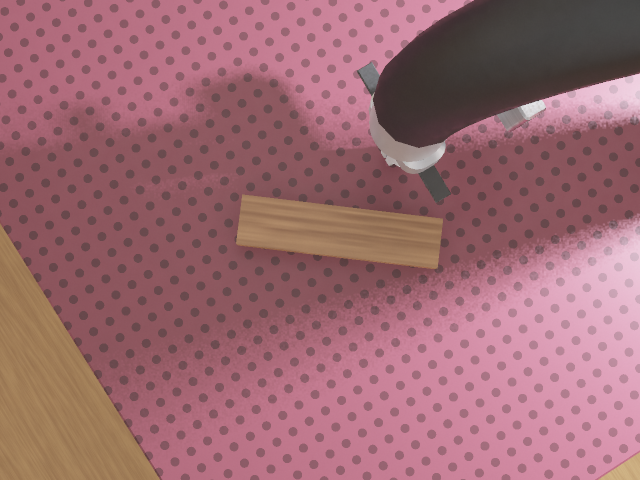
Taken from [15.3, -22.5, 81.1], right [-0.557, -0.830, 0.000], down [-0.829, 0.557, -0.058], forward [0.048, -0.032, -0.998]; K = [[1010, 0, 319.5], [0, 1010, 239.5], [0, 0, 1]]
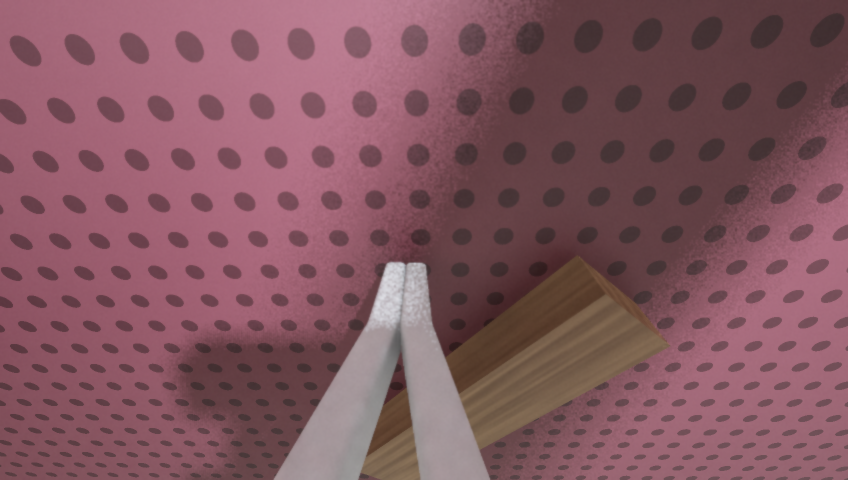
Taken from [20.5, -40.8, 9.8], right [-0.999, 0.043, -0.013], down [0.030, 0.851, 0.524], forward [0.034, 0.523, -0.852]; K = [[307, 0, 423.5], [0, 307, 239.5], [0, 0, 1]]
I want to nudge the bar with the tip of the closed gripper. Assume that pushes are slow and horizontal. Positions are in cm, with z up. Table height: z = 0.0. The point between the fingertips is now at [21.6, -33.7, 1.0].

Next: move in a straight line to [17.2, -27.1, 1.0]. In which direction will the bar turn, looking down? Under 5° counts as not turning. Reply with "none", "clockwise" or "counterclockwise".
clockwise
